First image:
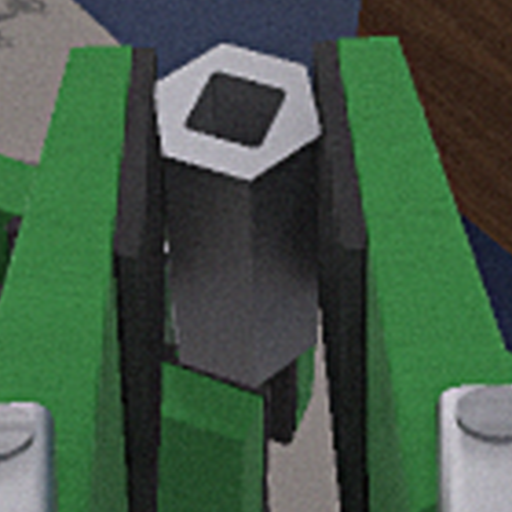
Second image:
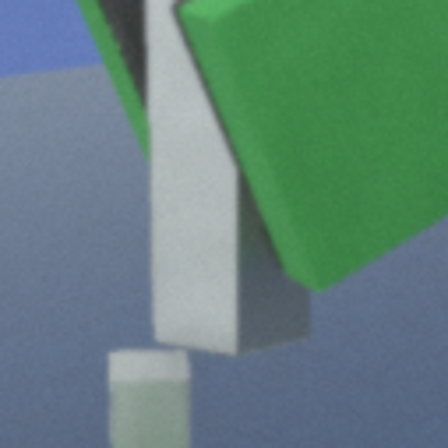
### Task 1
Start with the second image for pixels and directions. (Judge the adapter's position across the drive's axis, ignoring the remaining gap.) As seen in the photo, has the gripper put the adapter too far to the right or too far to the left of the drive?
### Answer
It has put it too far to the right.
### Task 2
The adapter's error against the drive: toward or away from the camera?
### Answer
Away
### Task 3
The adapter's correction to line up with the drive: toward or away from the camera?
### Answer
Toward
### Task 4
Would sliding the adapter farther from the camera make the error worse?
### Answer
Yes
